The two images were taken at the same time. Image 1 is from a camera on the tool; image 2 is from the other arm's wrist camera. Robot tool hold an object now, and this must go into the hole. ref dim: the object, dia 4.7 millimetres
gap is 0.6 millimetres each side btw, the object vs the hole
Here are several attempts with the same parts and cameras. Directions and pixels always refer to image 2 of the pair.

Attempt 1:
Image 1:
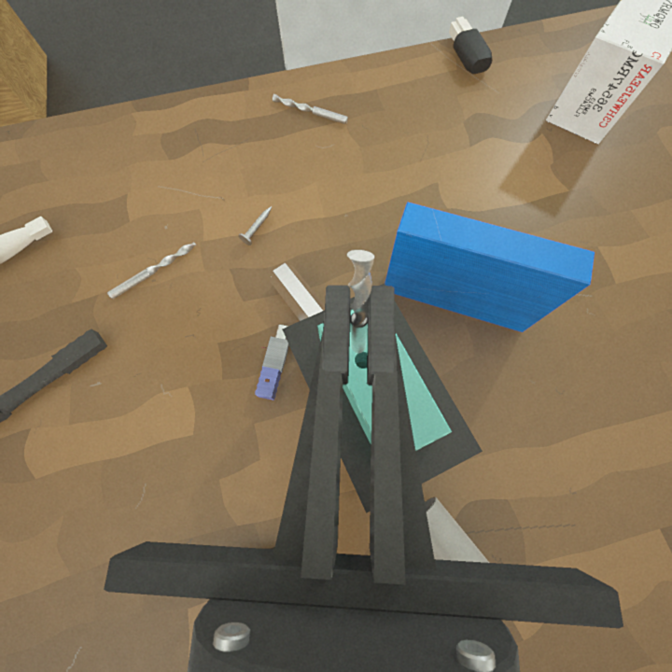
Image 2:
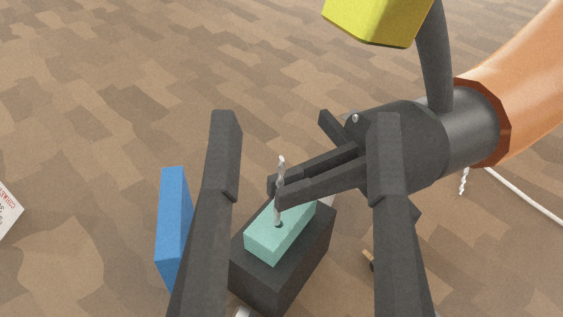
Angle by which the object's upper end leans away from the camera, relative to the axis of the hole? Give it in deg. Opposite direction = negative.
-1
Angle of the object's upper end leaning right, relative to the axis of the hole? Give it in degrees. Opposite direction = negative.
2
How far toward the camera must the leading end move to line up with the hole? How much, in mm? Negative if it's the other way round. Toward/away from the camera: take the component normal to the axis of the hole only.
-3.0

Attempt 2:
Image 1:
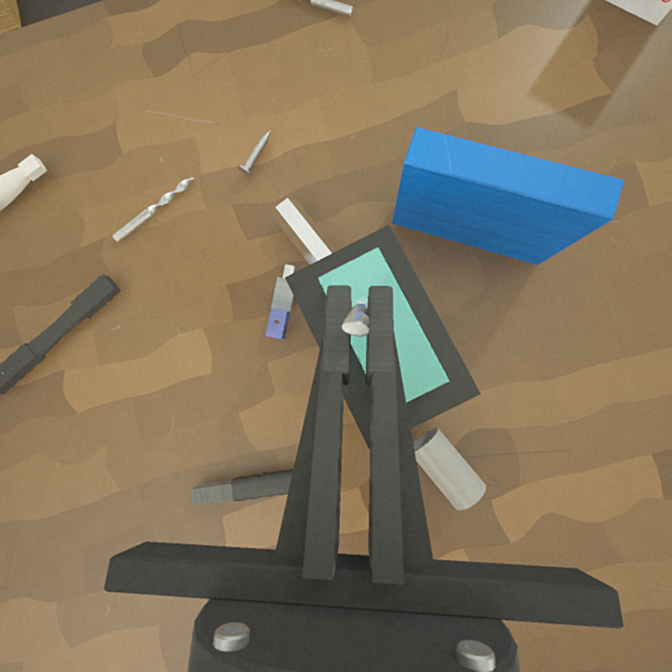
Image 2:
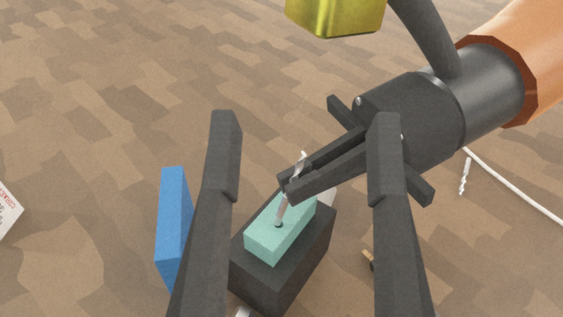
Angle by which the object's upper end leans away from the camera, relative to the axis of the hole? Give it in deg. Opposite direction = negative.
6
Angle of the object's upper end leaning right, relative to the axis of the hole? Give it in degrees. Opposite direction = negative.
13
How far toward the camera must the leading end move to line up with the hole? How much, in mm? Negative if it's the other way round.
-1.5

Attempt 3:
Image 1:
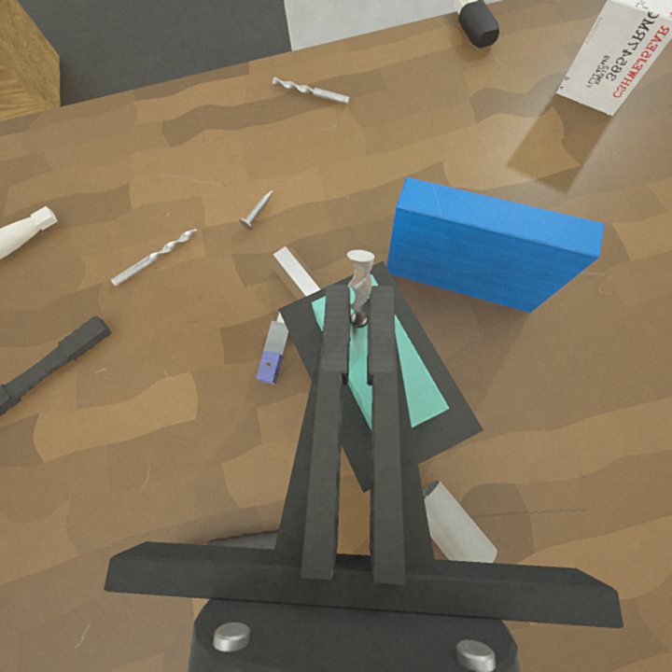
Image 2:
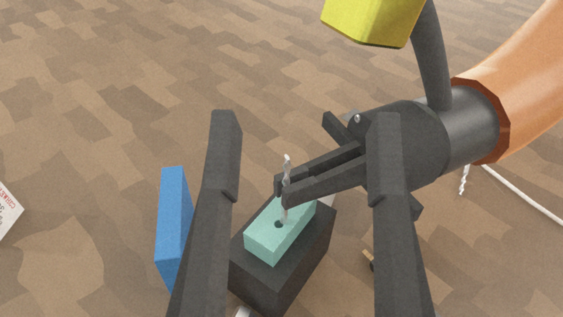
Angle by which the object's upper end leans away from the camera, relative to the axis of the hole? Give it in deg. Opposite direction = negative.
0
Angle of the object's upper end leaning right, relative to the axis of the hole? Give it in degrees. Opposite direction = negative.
0
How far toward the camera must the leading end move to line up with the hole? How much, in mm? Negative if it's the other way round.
1.8

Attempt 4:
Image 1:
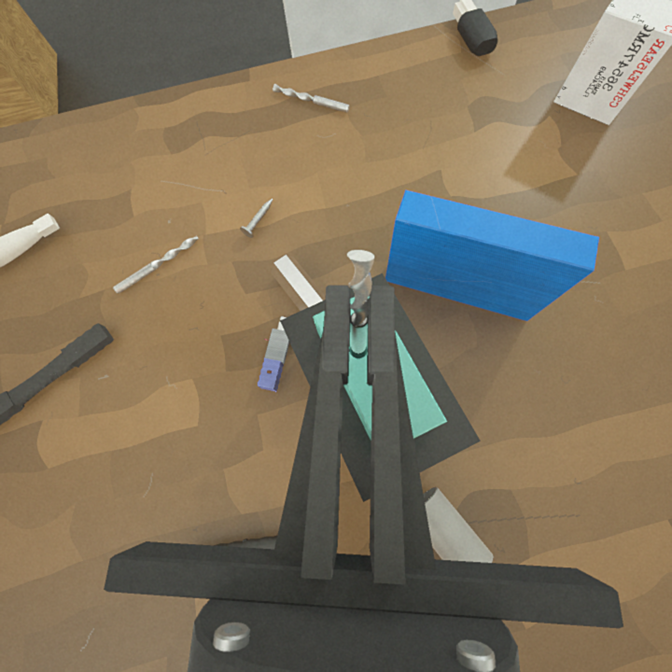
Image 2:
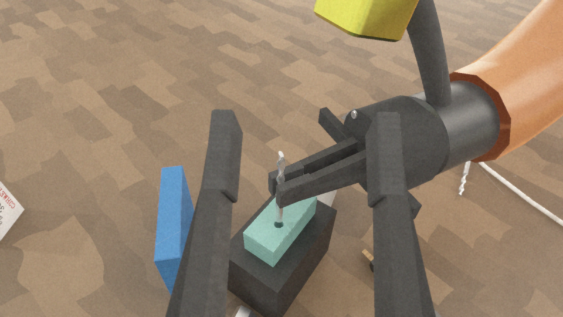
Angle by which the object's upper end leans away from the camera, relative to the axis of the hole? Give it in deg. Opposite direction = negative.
0
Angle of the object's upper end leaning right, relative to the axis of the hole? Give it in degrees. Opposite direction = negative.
0
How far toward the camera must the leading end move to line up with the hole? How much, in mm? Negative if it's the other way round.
0.0

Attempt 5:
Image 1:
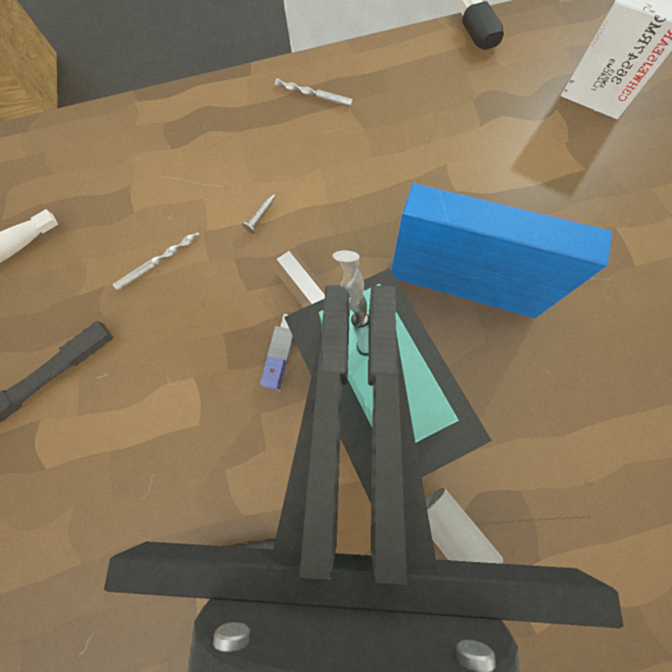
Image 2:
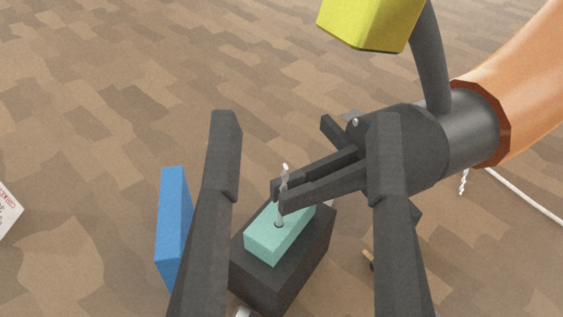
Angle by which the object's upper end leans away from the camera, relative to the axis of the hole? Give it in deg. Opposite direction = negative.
-4
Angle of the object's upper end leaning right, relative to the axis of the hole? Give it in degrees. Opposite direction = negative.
2
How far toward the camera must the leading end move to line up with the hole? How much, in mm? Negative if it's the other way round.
0.0

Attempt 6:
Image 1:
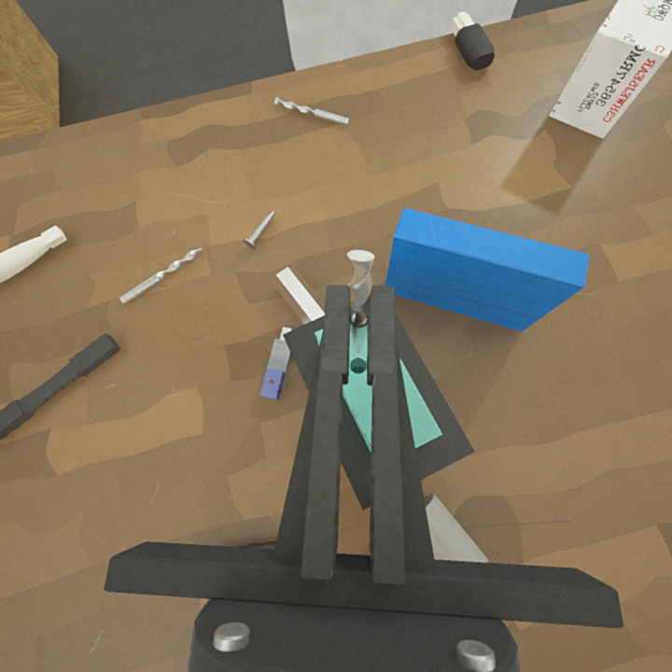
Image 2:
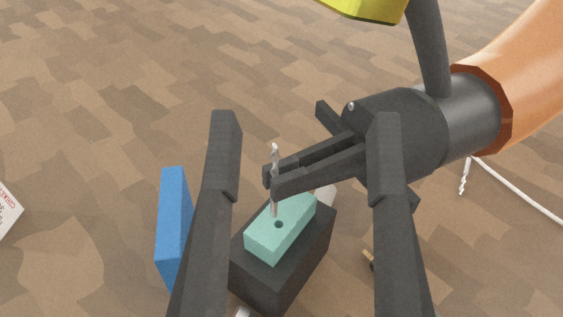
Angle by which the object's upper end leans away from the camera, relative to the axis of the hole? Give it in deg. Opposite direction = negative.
0
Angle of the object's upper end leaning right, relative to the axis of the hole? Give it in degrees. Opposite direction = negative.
0
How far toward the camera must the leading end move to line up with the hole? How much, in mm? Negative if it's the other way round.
-1.7
